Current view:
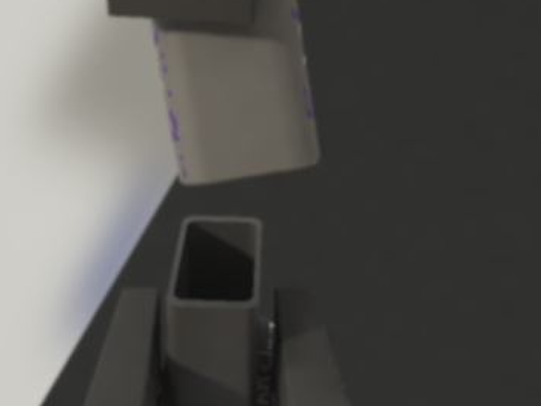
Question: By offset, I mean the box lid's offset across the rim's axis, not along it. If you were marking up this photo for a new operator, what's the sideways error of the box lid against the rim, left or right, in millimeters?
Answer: Right, 4.5 mm

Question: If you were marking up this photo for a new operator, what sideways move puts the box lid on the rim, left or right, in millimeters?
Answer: Left, 4.5 mm

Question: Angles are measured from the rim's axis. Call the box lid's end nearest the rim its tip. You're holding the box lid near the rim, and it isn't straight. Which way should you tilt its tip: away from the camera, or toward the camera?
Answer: away

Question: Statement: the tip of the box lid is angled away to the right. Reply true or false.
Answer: true

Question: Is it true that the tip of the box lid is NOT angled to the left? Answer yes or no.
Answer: yes
